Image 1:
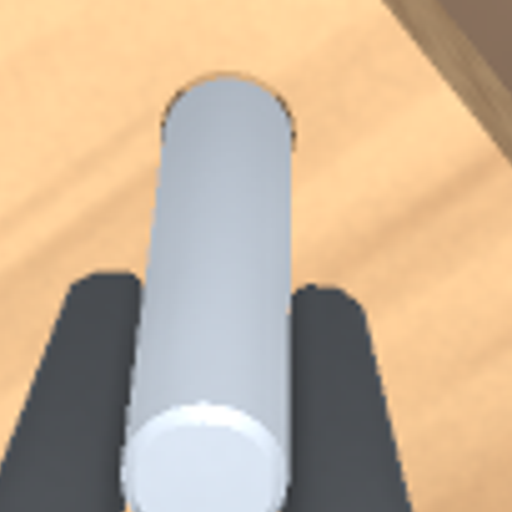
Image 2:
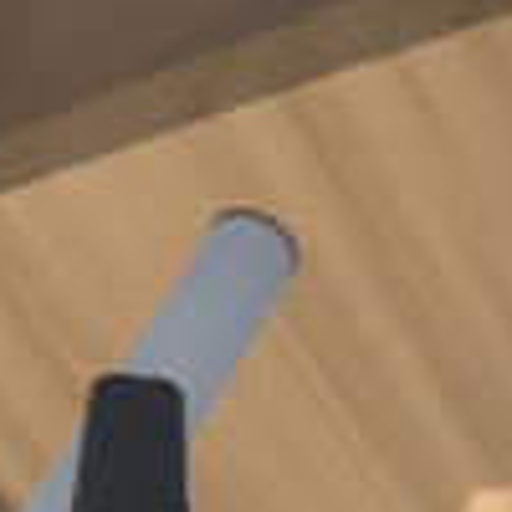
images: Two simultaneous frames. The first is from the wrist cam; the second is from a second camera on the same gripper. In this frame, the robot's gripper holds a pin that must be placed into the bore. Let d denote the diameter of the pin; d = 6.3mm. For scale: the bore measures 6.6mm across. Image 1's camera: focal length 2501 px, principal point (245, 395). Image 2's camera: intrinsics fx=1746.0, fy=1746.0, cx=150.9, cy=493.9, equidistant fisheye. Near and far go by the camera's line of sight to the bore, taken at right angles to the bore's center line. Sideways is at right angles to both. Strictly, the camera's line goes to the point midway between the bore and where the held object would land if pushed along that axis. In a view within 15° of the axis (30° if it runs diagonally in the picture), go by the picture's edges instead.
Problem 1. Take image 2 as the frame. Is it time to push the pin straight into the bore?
Yes. It's lined up and straight, so guide it straight in.
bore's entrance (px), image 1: (227, 134)
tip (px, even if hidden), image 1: (227, 135)
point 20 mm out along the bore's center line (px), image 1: (214, 323)
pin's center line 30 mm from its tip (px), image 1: (206, 446)
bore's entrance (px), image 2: (253, 248)
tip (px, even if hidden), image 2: (253, 249)
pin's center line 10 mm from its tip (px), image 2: (193, 342)
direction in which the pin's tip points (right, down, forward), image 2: [0.42, -0.68, 0.60]
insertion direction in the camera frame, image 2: [0.42, -0.68, 0.60]
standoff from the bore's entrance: 0.0 cm
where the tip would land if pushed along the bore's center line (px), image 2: (253, 248)
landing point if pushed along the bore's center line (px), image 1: (227, 134)
